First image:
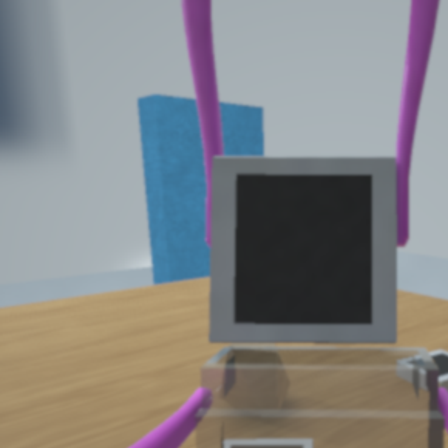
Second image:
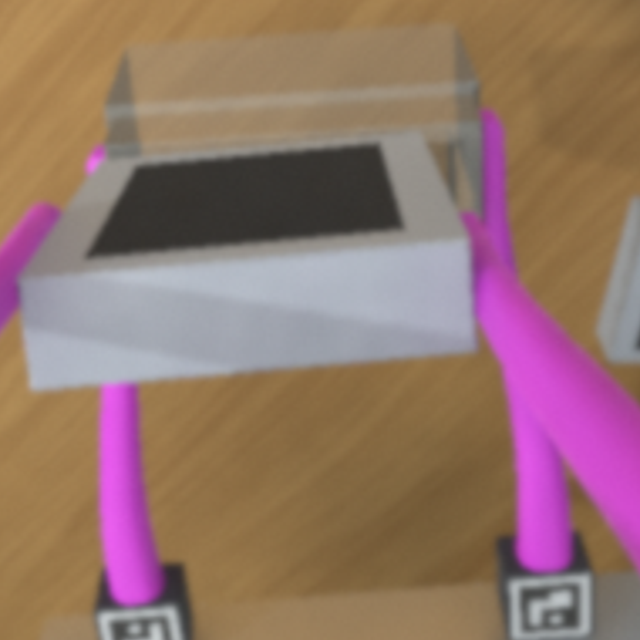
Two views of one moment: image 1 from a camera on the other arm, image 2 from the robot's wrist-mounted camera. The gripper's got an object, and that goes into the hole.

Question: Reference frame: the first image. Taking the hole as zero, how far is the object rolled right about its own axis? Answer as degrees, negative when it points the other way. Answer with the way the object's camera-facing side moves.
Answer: 1.6
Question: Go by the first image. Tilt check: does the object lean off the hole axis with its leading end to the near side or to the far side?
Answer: Near side
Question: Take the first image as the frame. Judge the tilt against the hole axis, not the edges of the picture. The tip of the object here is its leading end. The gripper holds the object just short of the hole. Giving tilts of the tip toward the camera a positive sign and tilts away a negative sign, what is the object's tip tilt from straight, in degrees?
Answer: +11.9°
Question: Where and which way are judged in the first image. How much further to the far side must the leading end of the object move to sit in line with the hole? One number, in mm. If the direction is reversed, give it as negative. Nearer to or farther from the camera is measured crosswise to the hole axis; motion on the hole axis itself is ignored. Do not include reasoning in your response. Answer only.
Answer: -4.4
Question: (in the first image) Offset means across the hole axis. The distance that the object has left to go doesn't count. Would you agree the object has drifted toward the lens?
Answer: No
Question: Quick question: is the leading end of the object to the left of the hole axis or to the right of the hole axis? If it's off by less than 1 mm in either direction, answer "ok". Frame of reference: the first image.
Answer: Left
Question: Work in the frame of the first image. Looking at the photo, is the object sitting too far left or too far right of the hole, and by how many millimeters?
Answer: Too far left, 4.7 mm
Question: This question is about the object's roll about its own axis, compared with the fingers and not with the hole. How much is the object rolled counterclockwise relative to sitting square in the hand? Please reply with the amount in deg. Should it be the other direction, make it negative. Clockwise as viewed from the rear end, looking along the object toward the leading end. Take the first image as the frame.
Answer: 6.7
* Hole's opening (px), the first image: [321, 356]
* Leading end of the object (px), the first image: [304, 342]
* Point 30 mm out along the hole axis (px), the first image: [321, 243]
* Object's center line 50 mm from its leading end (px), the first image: [306, 164]
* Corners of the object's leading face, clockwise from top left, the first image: [210, 342], [221, 342], [390, 343], [395, 343]
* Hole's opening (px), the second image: [297, 198]
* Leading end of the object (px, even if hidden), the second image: [263, 185]
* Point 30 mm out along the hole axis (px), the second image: [300, 309]
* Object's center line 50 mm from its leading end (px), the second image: [247, 317]
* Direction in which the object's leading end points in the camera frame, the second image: [0.01, -0.15, 0.99]
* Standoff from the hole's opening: 2.7 mm
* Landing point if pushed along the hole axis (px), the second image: [263, 177]
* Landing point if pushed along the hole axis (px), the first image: [304, 352]
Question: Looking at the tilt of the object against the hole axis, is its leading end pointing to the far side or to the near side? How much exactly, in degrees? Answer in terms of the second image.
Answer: Far side, 11.9 degrees
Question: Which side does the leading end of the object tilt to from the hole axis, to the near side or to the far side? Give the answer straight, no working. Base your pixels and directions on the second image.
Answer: Far side
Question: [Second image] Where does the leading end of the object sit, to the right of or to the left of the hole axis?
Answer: Left
